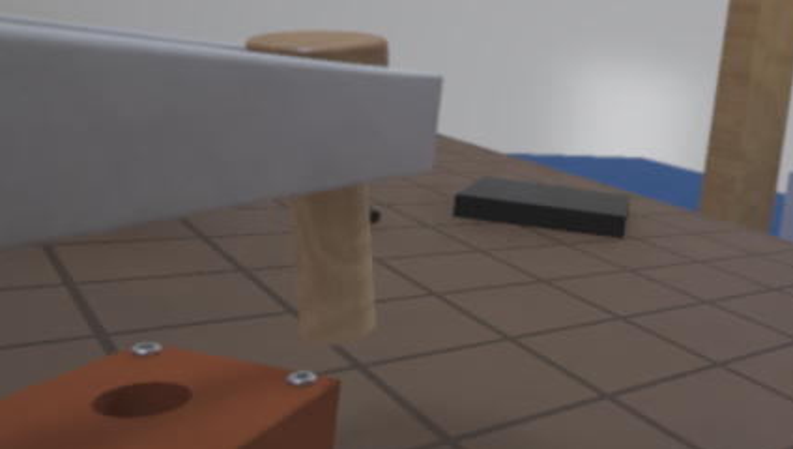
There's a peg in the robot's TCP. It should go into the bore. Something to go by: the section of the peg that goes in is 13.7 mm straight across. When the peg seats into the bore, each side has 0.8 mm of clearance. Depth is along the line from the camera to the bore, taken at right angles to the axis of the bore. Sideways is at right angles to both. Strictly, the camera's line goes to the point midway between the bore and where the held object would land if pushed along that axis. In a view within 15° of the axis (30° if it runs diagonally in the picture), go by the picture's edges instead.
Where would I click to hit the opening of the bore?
(143, 399)
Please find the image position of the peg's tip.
(338, 327)
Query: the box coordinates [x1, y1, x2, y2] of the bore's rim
[91, 381, 192, 418]
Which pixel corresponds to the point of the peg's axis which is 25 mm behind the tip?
(330, 211)
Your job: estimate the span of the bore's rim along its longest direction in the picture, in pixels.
101
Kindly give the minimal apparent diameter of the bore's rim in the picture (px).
34
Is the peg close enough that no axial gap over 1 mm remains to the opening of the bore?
no
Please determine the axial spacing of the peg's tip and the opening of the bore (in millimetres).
14
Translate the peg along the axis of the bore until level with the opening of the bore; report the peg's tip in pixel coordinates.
(330, 394)
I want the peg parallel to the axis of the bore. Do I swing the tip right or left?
left
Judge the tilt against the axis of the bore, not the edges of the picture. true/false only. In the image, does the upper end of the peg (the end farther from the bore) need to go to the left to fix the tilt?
false
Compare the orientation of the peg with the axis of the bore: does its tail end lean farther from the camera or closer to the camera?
closer
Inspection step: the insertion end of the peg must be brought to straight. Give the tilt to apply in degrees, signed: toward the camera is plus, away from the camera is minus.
7°
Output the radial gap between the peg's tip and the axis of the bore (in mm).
32
